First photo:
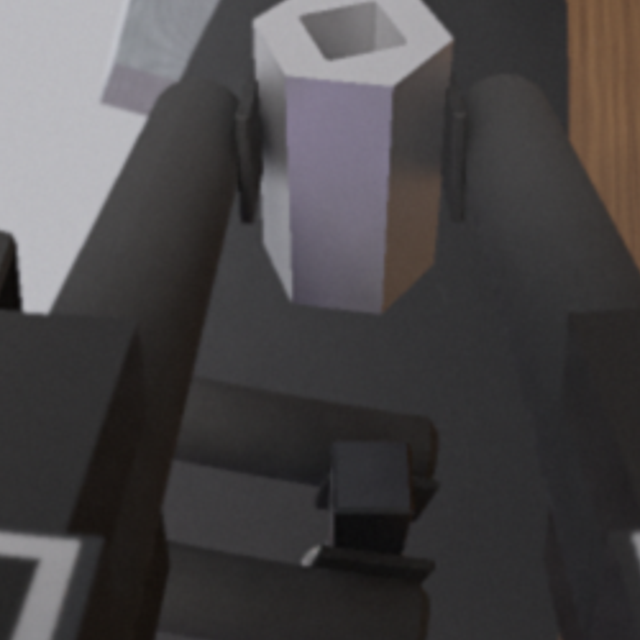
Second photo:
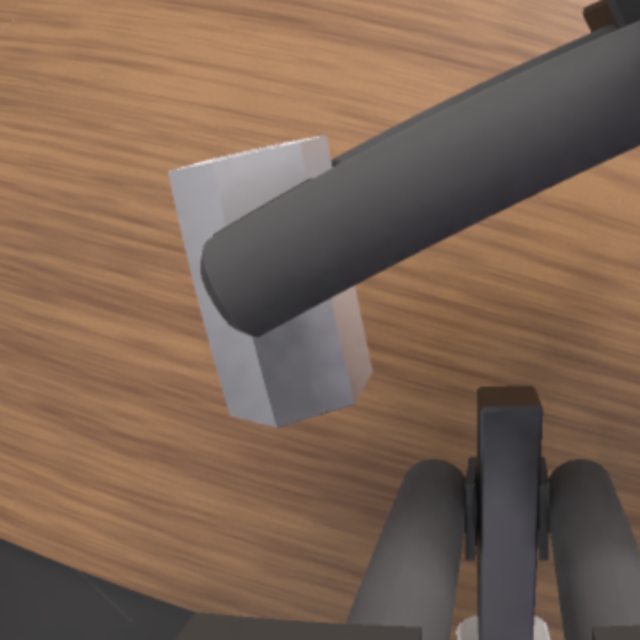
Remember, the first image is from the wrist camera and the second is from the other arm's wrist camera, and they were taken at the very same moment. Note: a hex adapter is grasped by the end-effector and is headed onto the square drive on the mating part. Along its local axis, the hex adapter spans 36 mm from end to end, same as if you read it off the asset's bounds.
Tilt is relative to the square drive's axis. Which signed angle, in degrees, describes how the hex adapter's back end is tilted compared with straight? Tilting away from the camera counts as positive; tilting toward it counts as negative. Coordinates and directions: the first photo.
+9°
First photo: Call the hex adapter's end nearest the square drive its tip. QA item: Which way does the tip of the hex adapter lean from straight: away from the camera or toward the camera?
The tip leans 9° toward the camera.
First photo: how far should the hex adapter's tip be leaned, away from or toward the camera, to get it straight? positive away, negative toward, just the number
+9°
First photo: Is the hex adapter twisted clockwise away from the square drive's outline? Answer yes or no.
No
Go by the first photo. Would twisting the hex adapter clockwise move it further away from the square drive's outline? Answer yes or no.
No
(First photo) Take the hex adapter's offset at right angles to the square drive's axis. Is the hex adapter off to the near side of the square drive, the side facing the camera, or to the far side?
far
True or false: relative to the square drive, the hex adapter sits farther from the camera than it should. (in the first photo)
True
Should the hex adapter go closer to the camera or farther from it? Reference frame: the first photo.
Closer
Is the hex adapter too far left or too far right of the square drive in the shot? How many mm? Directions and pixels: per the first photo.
Left, 5.4 mm
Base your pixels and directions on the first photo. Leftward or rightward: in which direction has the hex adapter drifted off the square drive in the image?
Leftward
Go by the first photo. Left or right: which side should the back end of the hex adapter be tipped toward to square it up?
Right
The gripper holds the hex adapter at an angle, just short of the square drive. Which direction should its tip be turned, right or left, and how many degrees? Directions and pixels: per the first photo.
Left, 2 degrees
